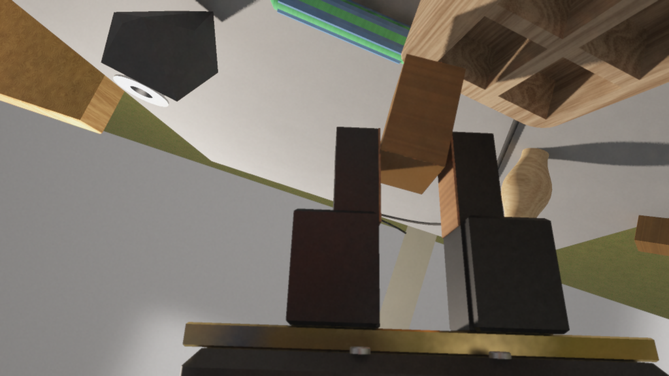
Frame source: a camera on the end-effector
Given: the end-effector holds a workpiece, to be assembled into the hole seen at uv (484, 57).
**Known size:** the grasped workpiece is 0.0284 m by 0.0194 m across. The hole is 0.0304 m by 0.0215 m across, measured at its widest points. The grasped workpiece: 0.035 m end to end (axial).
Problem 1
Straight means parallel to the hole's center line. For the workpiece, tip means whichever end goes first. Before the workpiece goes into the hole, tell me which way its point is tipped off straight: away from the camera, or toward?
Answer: Away
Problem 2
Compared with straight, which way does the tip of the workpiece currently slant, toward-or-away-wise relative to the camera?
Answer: Away from the camera
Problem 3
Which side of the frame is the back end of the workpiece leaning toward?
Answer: Right
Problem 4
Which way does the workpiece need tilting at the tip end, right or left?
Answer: Right
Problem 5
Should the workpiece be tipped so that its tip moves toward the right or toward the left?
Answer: Its tip should move toward the right.
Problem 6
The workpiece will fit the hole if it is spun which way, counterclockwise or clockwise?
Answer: clockwise
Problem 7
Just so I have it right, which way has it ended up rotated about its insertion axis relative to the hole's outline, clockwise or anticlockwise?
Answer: Anticlockwise
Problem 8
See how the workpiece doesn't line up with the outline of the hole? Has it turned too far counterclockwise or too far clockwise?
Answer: counterclockwise
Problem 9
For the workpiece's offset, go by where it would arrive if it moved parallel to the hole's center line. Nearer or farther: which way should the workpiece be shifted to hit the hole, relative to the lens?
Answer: Nearer
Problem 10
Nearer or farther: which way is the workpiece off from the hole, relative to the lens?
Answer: Farther
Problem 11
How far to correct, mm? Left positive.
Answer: -16.0 mm
